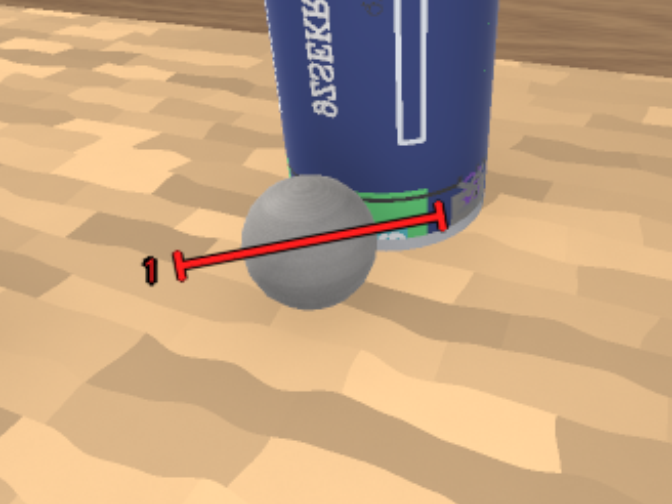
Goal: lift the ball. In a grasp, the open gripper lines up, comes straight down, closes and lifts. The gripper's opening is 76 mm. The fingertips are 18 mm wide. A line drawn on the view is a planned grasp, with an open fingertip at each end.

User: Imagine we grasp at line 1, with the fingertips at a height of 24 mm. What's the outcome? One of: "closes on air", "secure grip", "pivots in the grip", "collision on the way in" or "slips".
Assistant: secure grip
